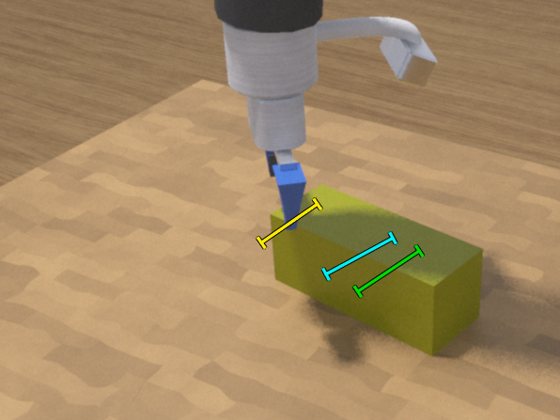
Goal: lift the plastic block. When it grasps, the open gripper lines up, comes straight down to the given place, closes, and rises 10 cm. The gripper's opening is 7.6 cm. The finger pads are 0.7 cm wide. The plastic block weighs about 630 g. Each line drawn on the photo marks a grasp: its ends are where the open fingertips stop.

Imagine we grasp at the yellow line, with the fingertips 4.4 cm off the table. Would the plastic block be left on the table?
Yes
